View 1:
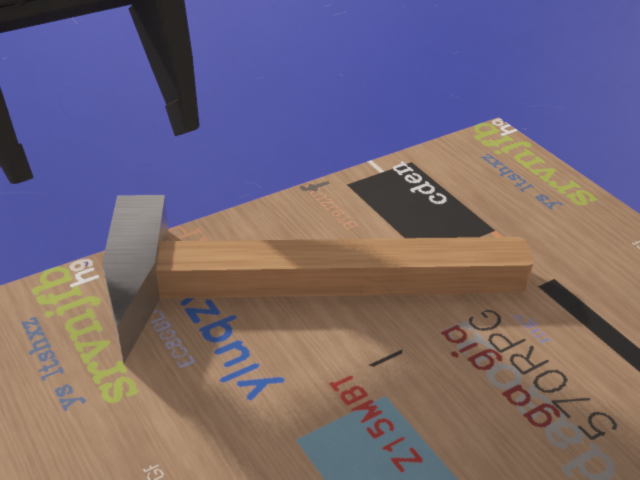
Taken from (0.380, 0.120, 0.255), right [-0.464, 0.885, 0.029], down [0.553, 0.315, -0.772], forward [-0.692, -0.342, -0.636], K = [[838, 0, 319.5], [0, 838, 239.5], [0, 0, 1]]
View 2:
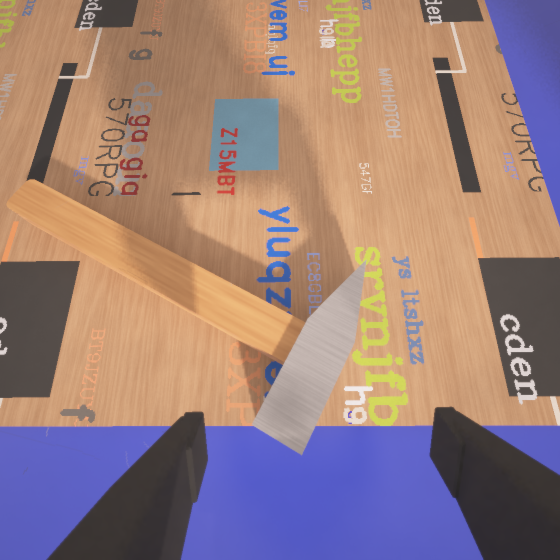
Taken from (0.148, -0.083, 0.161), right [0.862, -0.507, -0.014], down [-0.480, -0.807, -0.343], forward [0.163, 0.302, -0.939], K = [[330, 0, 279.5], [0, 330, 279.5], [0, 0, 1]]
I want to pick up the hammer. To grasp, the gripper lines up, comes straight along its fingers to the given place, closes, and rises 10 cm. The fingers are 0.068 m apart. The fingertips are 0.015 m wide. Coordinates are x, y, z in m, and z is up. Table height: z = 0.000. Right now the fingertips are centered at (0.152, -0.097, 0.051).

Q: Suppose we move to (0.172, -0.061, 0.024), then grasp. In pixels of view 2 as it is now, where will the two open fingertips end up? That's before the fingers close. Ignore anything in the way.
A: (227, 323) and (388, 320)

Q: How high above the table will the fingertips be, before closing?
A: 0.024 m

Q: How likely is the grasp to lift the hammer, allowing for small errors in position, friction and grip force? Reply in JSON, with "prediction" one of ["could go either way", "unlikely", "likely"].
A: {"prediction": "could go either way"}

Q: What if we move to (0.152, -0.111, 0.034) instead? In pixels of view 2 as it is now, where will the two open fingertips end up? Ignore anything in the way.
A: (236, 472) and (438, 468)

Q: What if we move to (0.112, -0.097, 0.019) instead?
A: (128, 487) and (311, 484)
